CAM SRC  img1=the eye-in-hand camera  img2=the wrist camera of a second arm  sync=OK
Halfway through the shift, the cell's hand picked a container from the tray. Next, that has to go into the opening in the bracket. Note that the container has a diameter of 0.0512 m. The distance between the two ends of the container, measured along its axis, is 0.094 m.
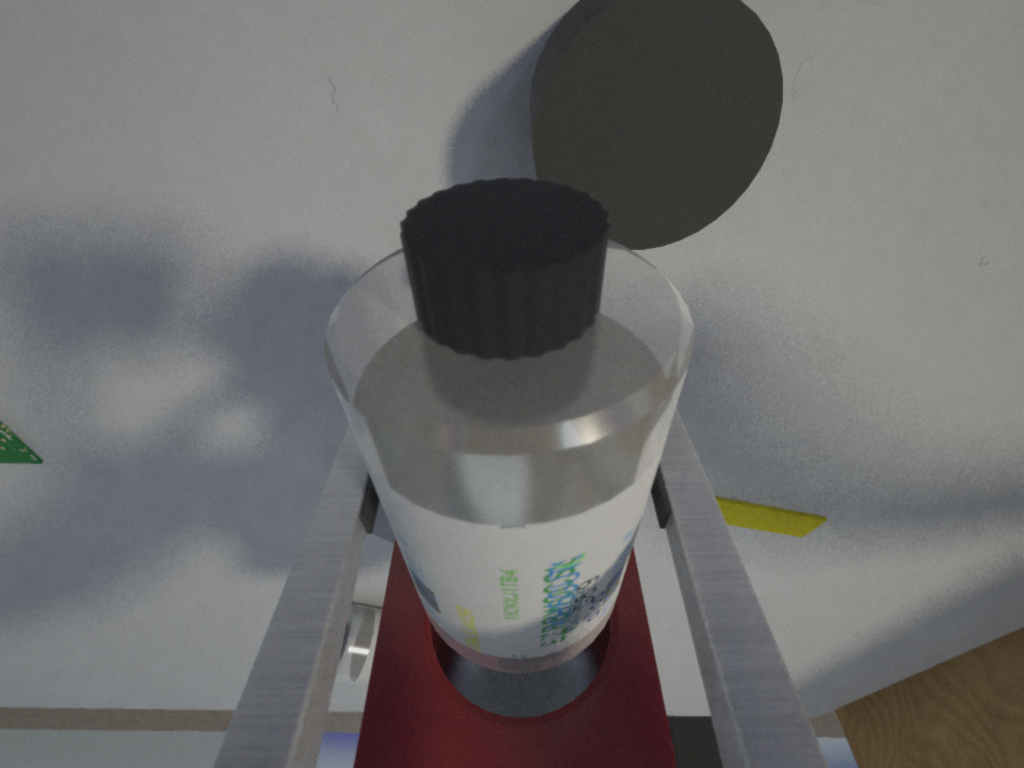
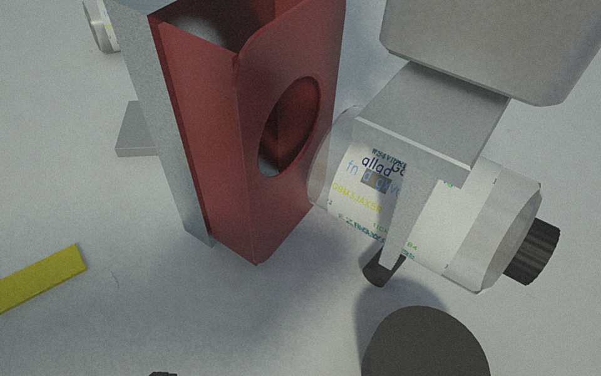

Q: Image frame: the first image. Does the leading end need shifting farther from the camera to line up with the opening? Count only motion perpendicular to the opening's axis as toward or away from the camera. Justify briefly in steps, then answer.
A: The first image: leading end at (518,564), opening at (520,608)
The second image: leading end at (334,153), opening at (293,129)
Let g be the gap along the axis, d the offset away from the first image's camera, and s the offset to the right in the first image
s ≈ 0.1 mm
In the first image it looks 10.5 mm out along the axis: 0.35 g + 0.94 d = 10.5
In the second image it looks 22.2 mm out along the axis: 0.91 g + 0.32 d - 0.27 s = 22.2
Solving: g = 23.6 mm, d = 2.4 mm
Answer: no
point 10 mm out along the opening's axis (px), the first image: (519,594)
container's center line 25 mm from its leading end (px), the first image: (516,514)
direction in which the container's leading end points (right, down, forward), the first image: [0.03, 0.71, 0.70]
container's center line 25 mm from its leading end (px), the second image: (381,177)
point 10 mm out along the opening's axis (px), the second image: (310,138)
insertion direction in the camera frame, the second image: [-0.82, -0.45, 0.34]
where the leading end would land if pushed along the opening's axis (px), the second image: (293,133)
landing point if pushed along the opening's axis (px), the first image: (520,600)
